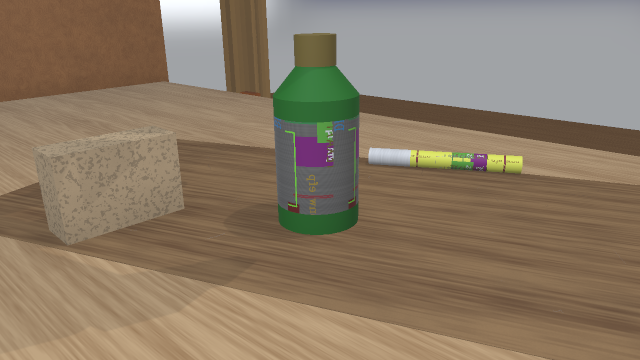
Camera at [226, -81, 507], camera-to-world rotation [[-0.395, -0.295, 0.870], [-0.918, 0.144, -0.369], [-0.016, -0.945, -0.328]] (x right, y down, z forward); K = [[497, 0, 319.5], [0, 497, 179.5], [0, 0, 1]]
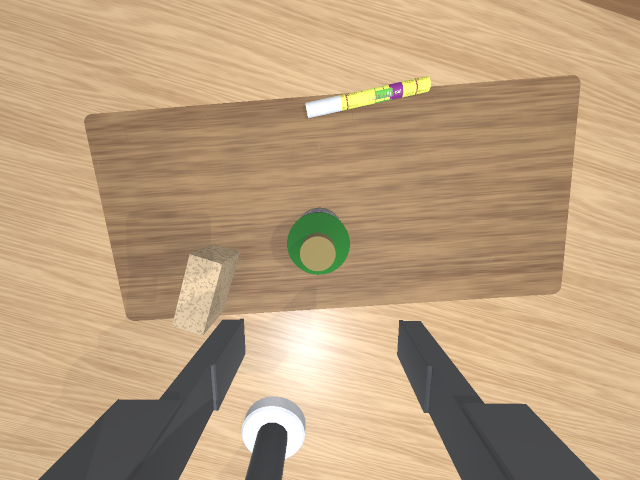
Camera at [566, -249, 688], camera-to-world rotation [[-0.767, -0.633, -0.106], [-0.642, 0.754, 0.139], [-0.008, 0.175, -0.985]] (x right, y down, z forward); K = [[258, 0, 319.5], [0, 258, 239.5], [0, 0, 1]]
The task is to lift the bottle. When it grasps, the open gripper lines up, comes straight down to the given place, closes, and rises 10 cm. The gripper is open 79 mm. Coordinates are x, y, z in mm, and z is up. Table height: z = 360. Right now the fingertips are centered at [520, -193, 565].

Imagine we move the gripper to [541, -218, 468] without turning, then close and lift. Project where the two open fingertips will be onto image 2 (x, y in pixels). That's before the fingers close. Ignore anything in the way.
[276, 240] and [367, 240]

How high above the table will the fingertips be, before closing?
108 mm

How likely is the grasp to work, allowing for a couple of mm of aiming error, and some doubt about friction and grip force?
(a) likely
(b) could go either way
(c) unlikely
a

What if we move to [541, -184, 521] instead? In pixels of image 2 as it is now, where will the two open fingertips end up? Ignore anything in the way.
[230, 292] and [346, 293]

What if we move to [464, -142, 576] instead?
[264, 476] and [414, 478]

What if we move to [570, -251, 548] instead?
[244, 185] and [393, 186]

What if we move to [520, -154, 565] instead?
[201, 386] and [348, 388]
